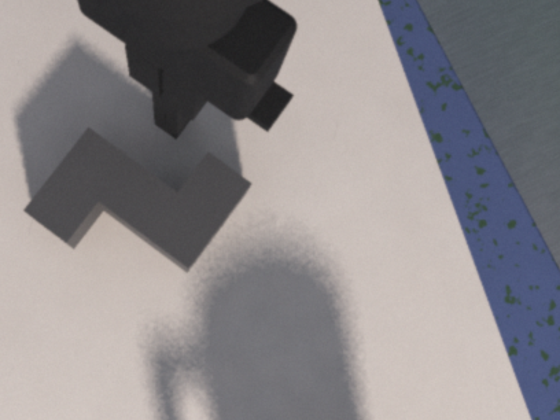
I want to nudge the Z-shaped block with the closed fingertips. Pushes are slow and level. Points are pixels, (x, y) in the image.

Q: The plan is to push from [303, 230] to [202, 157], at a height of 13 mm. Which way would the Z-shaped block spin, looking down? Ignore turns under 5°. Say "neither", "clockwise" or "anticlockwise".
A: anticlockwise

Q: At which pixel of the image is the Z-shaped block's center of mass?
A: [139, 201]

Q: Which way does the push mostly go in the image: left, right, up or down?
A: left
